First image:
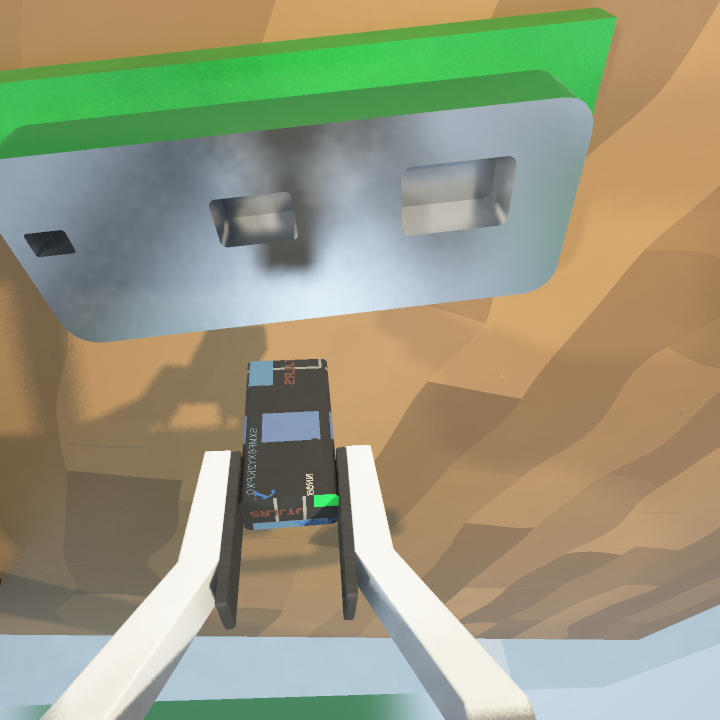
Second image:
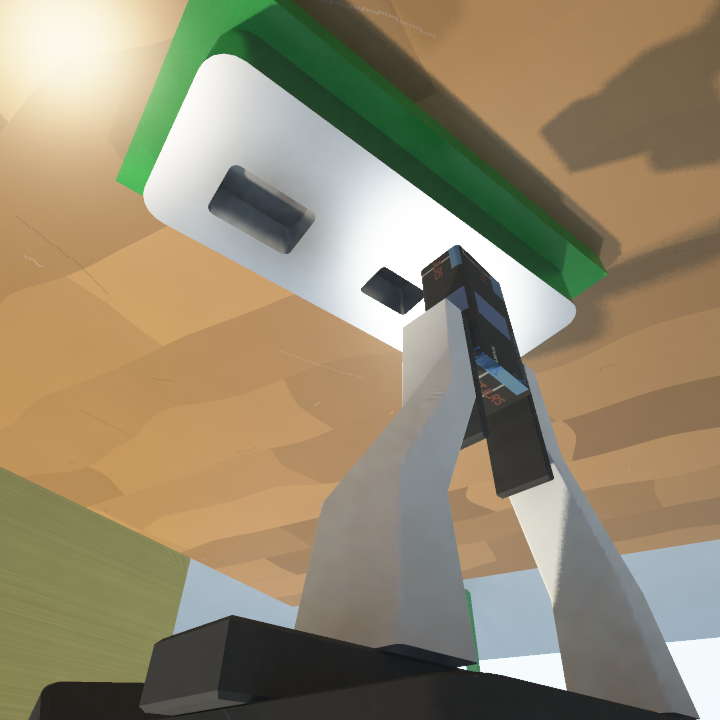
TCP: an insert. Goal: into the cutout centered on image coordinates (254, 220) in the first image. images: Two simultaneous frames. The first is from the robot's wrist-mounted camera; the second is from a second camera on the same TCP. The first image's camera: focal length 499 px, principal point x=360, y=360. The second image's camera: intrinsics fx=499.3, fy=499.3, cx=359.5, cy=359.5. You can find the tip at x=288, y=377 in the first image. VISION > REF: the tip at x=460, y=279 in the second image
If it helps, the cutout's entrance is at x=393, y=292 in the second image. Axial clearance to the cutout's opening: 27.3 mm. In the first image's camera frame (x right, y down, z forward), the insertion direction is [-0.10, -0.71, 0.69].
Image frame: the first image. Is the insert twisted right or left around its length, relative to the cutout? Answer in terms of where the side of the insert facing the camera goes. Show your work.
Across its tip, its midline runs from x=249, y=379 to x=326, y=375
Matched to the cutout, that would run from x=250, y=382 to x=326, y=372
So it's rolled about 7° right
=> Right
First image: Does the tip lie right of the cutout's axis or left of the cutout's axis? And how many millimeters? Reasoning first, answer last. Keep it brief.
Tip at x=288, y=377, cutout at x=254, y=220
Gap along the axis ≈ 27.3 mm
Pushed straight in, it lands at x=288, y=312
Its miss has a component of 37.2 px right
Scale that way ≈ 3.53 px/mm
Offset = 37.2 / 3.53 = 10.5 mm
=> Right, 10.5 mm
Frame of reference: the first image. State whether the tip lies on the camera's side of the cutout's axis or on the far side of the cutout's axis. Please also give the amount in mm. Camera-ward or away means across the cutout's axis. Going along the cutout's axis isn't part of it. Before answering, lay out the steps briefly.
The first image: tip at x=288, y=377, cutout at x=254, y=220
The second image: tip at x=460, y=279, cutout at x=393, y=292
Let g be the gap along the axis, d the offset away from the first image's camera, and s the offset to the right in the first image
s ≈ 10.5 mm
In the first image it looks 39.8 mm out along the axis: 0.51 g + 0.86 d - 0.06 s = 39.8
In the second image it looks -2.5 mm out along the axis: 0.65 g - 0.44 d - 0.62 s = -2.5
Solving: g = 27.1 mm, d = 30.9 mm
=> Far side, 30.9 mm
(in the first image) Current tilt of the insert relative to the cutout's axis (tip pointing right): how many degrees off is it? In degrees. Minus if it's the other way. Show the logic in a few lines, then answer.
Tip at x=288, y=377
30 mm back along its center line: x=290, y=473
If it were straight, that would be at x=288, y=473
The difference has a component of 1.9 px right
At about 4.34 px/mm, that's 1.9 / 4.34 = 0.4 mm
Its rear end leans asin(0.4 / 30) = 1° that way, so its tip points left
=> -1
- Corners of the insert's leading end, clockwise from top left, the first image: x=247, y=361, x=327, y=358, x=326, y=392, x=252, y=395
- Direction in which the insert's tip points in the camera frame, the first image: [-0.11, -0.72, 0.68]
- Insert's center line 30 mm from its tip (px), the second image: x=476, y=355
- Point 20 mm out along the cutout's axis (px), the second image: x=395, y=330
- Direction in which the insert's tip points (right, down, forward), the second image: [0.01, -0.73, 0.68]
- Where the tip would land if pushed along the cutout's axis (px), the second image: x=450, y=225
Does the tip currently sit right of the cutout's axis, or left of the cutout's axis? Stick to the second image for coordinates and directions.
Right
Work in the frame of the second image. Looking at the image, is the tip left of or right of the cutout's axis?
Right
